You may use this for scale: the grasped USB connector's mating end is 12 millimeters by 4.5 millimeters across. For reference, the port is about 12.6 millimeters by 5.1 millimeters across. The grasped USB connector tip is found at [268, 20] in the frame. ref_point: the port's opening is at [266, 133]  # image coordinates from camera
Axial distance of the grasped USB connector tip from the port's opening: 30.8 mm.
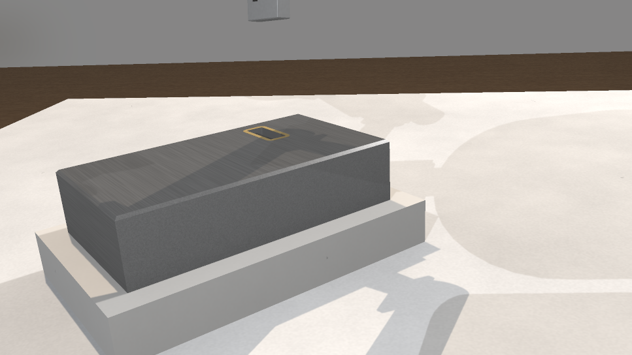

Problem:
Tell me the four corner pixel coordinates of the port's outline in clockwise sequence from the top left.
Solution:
[246, 130], [261, 127], [286, 135], [270, 139]
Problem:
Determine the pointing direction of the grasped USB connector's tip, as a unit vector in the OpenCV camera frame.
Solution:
[0.01, 0.98, 0.17]
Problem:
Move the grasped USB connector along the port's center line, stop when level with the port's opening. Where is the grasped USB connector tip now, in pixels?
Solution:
[277, 133]
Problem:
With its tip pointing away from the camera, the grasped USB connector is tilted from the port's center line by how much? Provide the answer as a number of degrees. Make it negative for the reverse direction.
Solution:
-11
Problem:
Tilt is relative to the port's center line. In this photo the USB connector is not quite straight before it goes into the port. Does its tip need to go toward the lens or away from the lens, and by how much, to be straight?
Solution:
Away from the lens, 11°
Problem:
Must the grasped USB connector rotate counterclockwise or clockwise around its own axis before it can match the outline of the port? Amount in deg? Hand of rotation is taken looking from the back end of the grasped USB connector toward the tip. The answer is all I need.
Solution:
9° clockwise
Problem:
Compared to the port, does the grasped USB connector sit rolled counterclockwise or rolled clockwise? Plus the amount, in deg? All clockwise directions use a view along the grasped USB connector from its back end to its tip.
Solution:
9° counterclockwise
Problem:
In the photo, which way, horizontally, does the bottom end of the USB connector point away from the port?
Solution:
Left
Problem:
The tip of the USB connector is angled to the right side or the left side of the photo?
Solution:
It is angled to the left side.
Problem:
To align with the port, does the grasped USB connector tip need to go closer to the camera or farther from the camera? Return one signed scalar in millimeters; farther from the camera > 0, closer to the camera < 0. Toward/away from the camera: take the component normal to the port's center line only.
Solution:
1
